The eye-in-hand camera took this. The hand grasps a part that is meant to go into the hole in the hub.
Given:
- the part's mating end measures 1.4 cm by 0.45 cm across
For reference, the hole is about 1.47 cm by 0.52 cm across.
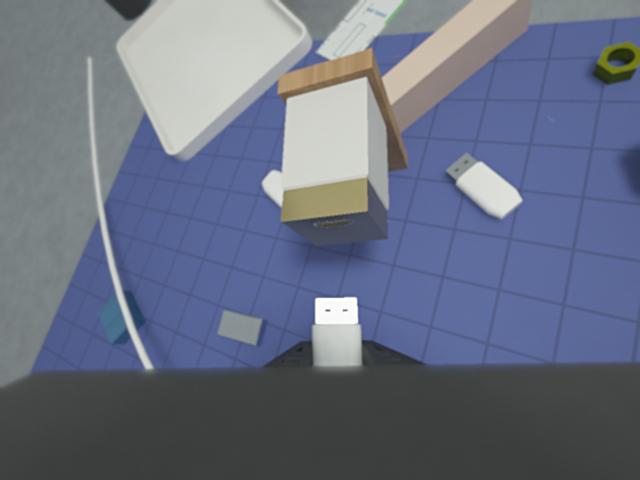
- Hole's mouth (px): [333, 224]
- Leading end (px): [335, 298]
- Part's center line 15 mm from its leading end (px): [336, 342]
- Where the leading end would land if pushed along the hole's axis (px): [336, 227]
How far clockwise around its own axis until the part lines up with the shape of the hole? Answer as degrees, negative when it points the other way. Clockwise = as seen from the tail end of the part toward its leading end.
-23.5
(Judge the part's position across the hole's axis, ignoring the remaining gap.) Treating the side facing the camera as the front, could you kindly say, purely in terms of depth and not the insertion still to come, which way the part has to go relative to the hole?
Toward the front
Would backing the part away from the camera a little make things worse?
Yes
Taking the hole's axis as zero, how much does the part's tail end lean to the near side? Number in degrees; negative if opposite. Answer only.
-0.8
